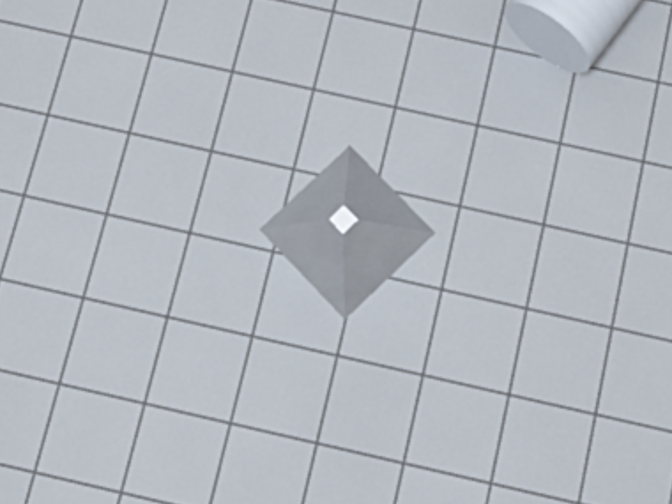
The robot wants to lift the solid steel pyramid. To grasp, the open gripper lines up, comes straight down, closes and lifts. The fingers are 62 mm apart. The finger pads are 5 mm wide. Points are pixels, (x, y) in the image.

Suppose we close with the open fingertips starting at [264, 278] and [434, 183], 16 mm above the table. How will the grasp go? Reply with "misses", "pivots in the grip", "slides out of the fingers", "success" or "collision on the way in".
slides out of the fingers
